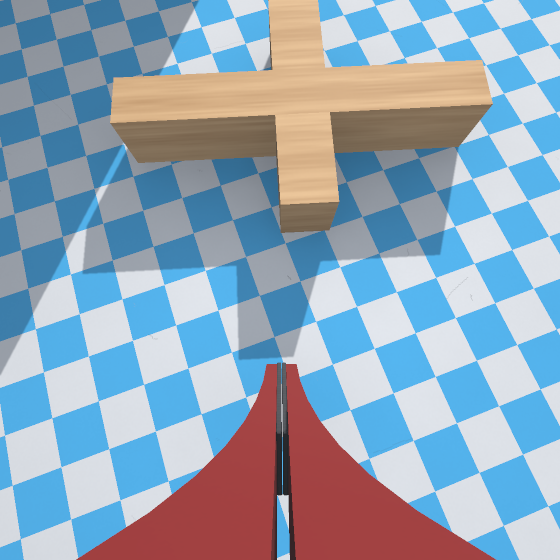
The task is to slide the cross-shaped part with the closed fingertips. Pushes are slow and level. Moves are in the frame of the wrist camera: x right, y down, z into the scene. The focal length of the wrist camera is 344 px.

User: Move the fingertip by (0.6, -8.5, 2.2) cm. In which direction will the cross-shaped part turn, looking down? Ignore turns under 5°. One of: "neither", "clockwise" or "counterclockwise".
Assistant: neither

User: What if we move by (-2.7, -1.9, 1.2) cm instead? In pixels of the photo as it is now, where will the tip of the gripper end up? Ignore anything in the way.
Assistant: (200, 320)

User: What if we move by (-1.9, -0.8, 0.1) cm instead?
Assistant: (218, 360)

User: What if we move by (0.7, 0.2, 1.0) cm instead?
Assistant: (303, 382)
